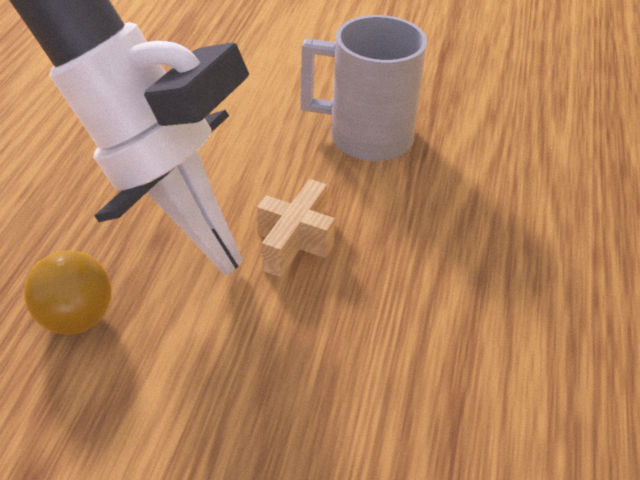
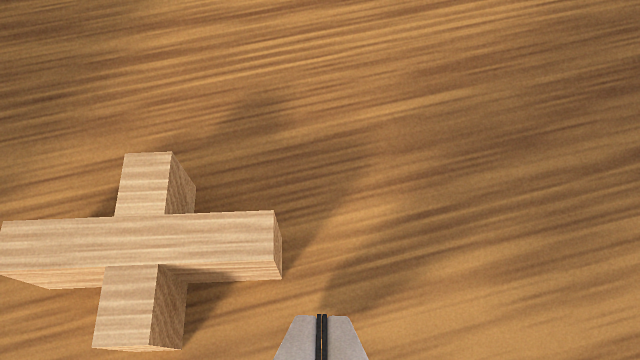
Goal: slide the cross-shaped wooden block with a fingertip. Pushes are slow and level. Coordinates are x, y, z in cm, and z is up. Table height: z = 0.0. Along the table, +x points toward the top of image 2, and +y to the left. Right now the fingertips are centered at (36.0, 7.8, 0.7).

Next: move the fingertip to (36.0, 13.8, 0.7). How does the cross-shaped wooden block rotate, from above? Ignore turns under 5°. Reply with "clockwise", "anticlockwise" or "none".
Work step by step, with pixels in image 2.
The push goes from (321, 325) to (132, 325).
In image 2, it goes mostly left.
The center of mass is at (153, 252). Projected to the push's height, it's at (161, 257).
The push's line passes below the center of mass.
Pushing left, below the center of mass, turns it clockwise.
Answer: clockwise
